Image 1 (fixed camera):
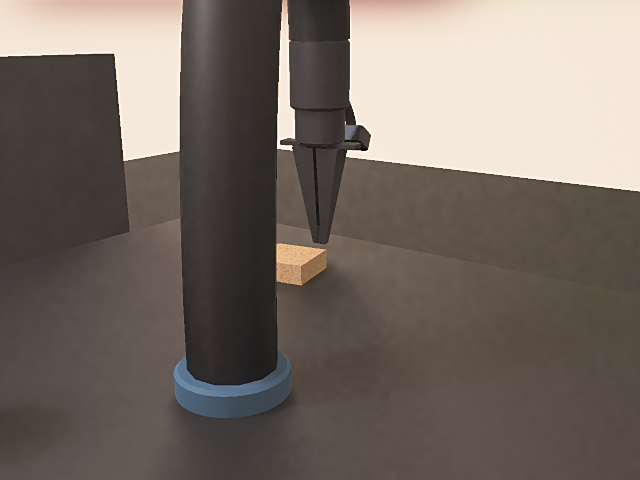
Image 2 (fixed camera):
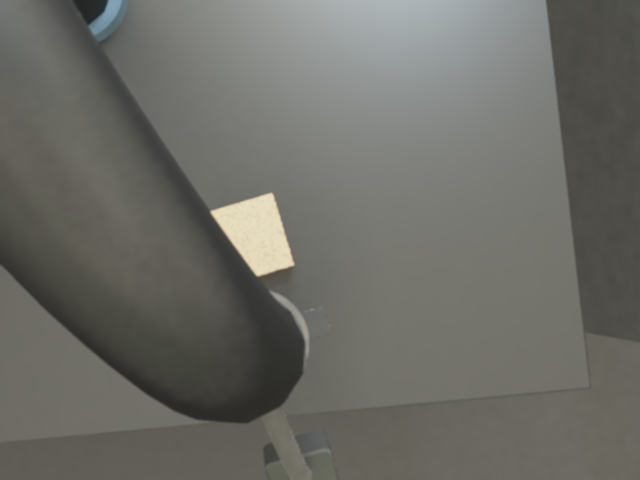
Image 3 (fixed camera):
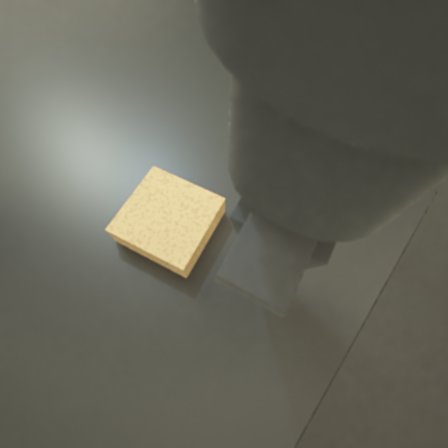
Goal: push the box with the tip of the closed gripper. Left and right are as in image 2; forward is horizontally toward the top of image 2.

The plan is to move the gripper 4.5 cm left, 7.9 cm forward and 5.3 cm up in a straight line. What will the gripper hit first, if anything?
Nothing
